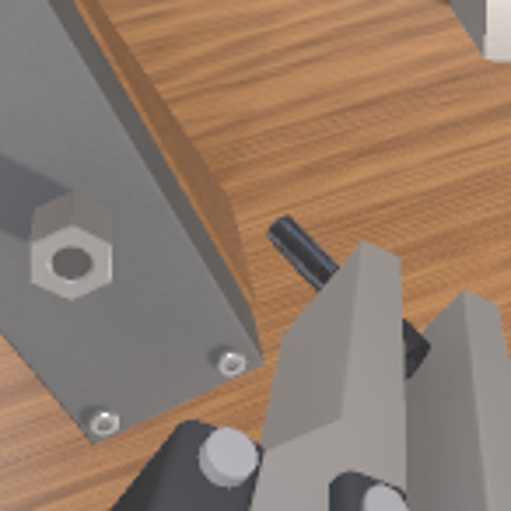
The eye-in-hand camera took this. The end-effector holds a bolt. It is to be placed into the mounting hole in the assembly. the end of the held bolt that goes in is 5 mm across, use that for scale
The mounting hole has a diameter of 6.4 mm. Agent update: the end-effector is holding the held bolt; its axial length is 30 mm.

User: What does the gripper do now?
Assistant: Tilt the bolt's tail end 24.3 degrees left and 14.7 degrees towards the camera, pivoting on its tip. Shift the bolt 32 mm left and 14 mm away from the camera. Then push it straight in.
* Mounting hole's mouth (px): (71, 264)
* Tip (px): (279, 228)
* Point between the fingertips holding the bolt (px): (389, 322)
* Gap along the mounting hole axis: 20 mm
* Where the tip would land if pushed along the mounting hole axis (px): (260, 169)
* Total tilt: 28.2 degrees
